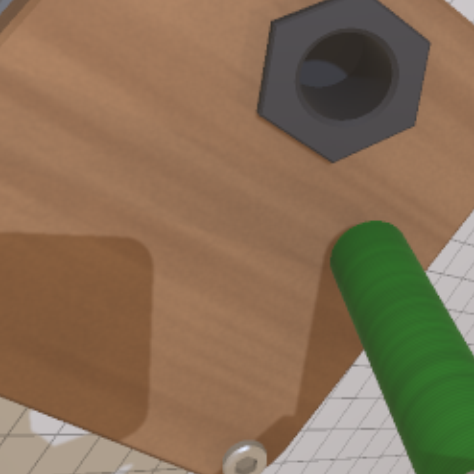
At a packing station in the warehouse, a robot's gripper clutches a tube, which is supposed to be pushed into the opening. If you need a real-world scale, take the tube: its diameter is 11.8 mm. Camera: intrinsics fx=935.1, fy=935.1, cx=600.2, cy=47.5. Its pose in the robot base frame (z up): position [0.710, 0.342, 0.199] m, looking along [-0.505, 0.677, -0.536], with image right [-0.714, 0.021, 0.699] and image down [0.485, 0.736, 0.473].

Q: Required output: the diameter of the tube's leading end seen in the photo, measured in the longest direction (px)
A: 81 px
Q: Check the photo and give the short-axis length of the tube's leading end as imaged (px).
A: 65 px
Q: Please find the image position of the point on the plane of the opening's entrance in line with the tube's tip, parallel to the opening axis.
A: (367, 251)
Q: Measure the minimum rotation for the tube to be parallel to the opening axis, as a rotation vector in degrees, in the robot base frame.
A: [2, -2, -1]
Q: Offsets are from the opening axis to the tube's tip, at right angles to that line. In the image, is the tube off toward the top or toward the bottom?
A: Bottom
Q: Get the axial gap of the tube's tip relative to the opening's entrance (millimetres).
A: 1 mm
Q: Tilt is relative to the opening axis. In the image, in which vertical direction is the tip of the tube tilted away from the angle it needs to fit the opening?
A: Up
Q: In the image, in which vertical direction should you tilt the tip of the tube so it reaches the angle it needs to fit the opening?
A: Down
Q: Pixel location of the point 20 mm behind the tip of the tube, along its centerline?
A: (404, 326)
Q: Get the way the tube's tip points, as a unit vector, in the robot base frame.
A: [-0.25, 0.35, -0.90]
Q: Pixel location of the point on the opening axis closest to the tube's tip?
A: (350, 80)
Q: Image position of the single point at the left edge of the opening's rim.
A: (301, 85)
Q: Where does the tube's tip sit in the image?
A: (369, 255)
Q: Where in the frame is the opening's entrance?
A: (348, 78)
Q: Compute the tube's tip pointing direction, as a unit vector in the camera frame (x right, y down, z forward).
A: [-0.45, -0.29, 0.85]
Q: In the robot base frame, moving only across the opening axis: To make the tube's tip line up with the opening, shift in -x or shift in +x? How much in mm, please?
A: -x, 9 mm
